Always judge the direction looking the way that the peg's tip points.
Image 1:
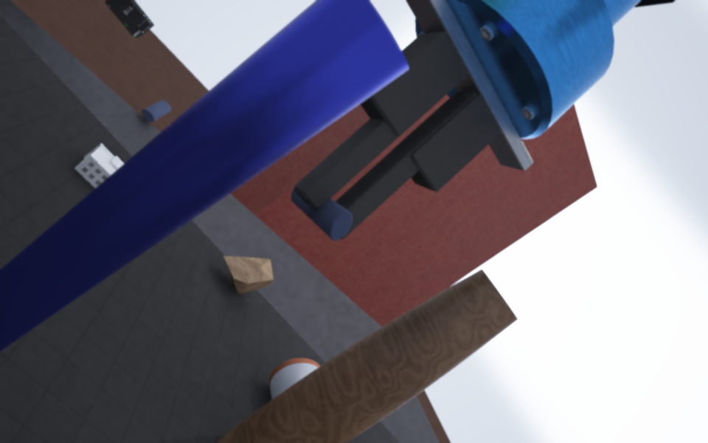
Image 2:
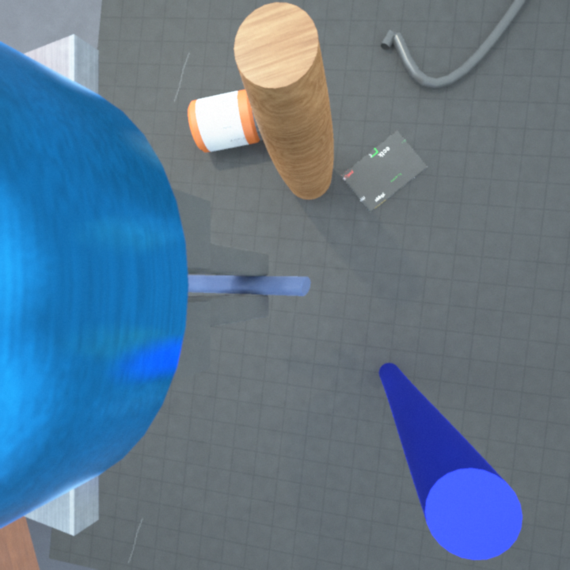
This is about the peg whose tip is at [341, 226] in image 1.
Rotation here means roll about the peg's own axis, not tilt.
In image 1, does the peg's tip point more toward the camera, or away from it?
Toward
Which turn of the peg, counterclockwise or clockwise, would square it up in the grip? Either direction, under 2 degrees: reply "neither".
Counterclockwise
